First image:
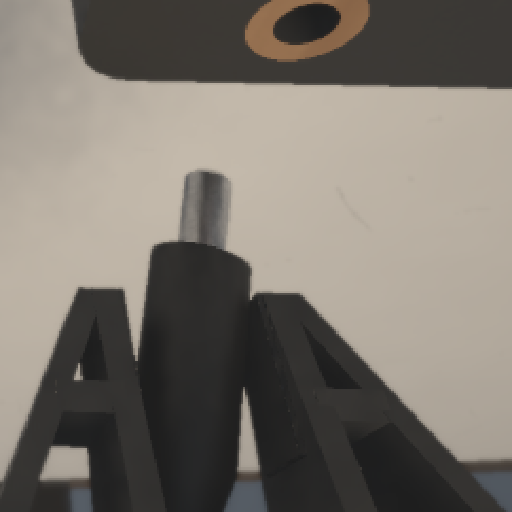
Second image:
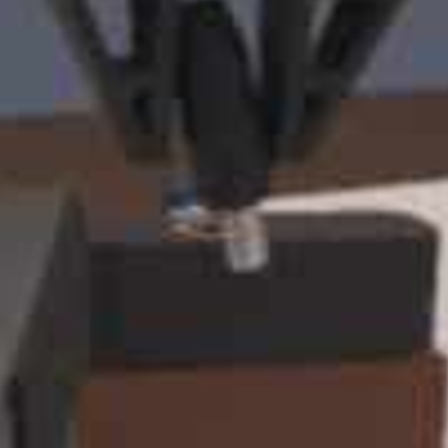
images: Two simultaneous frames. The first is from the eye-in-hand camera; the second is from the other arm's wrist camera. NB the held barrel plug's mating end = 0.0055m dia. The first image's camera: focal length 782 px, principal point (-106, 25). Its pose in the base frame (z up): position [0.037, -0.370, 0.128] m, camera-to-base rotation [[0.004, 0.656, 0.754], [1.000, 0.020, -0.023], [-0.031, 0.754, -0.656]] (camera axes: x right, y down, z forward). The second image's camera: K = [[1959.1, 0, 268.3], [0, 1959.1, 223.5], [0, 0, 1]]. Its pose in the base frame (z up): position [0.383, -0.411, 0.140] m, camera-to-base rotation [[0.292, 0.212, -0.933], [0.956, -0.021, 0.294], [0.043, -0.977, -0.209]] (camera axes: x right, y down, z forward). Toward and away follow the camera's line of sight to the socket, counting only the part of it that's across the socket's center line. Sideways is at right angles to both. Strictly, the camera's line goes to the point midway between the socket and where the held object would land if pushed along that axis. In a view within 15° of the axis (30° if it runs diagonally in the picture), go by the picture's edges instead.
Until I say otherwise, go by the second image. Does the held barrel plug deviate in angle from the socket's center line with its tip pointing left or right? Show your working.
Tip at (249, 265)
30 mm back along its center line: (211, 70)
If it were straight, that would be at (258, 55)
The difference has a component of 46.7 px left
At about 7.28 px/mm, that's 46.7 / 7.28 = 6.4 mm
Its rear end leans asin(6.4 / 30) = 12° that way, so its tip points right
Final answer: Right
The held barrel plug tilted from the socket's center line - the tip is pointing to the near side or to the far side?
Far side
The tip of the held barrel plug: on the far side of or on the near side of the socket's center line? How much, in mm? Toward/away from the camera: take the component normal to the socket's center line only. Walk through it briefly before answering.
The second image: tip at (249, 265), socket at (207, 228)
The first image: tip at (208, 175), socket at (306, 24)
Let g be the gap along the axis, d the offset away from the second image's camera, and s the offset to the right in the second image
s ≈ 6.5 mm
In the second image it looks -5.1 mm out along the axis: 0.98 g + 0.21 d = -5.1
In the first image it looks -16.6 mm across the axis (right is positive): 0.77 d + 0.64 s = -16.6
Solving: g = 0.6 mm, d = -27.0 mm
Final answer: 27.0 mm to the near side
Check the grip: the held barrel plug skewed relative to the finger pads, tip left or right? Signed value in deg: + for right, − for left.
+15
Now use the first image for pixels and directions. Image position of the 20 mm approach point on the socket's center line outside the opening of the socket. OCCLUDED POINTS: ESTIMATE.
(382, 208)
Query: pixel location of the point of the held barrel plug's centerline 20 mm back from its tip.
(192, 338)
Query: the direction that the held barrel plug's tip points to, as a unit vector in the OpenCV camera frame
[0.30, -0.81, 0.50]
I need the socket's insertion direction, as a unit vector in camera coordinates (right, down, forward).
[0.03, -0.75, 0.66]
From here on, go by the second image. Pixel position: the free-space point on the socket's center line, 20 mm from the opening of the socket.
(212, 101)
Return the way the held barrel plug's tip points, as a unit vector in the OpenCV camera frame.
[0.17, 0.89, 0.42]
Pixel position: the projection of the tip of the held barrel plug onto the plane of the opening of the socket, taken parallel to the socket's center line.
(249, 270)
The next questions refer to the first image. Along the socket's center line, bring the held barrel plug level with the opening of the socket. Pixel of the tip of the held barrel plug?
(207, 170)
